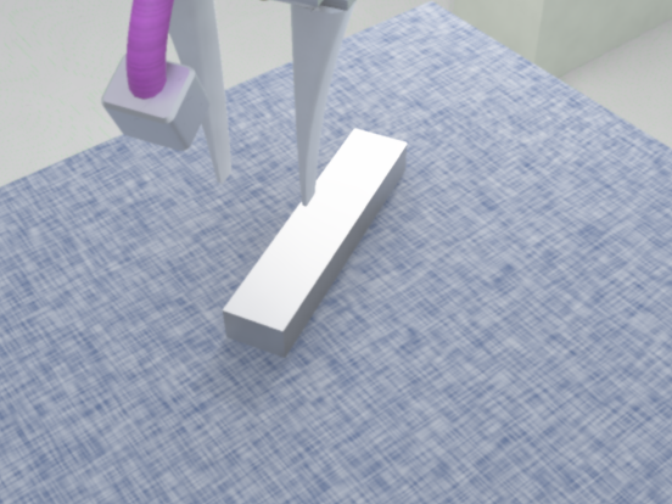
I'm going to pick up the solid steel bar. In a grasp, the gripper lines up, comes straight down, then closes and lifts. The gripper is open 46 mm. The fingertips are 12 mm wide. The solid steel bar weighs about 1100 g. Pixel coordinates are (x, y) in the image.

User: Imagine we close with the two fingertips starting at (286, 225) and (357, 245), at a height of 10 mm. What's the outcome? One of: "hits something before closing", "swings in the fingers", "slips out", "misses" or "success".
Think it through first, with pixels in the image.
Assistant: Way in: clear.
The fingers overlap it by 12 mm from their tips.
Width at the pads: 36 mm
Once gripped, the pads press on it head-on.
Weight: about 1100 g
Center of mass: (323, 233), 2 mm horizontally from the middle of where it's gripped
The pads can hold that.
Answer: success
